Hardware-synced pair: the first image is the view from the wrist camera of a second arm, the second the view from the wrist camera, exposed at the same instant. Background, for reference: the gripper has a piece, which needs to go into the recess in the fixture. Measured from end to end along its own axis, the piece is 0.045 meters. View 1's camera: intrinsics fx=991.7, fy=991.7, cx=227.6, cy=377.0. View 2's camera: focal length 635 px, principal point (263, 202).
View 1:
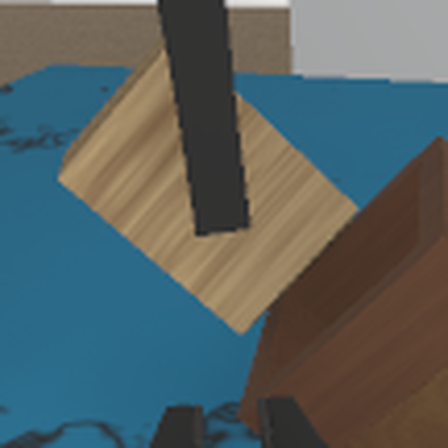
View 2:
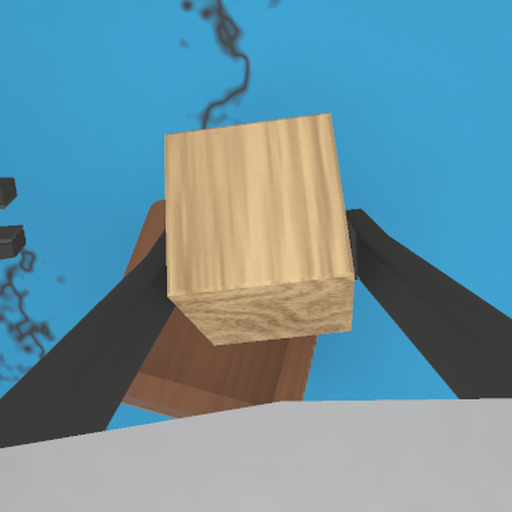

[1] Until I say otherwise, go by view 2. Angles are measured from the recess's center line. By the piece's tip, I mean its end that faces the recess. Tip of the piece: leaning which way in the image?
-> Right

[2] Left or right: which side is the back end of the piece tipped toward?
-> Left

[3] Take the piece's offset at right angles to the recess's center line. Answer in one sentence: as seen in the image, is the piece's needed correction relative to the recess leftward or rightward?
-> Its needed correction is leftward.

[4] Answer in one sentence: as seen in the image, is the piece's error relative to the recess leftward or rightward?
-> Its error is rightward.

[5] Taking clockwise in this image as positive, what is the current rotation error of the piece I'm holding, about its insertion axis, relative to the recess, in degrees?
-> -20°

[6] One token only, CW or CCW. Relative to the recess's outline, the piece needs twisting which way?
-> CW

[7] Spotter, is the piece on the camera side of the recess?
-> No

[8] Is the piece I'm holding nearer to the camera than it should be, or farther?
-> It's farther than it should be.

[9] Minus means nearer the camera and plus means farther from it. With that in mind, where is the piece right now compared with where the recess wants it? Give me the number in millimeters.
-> +3.8 mm
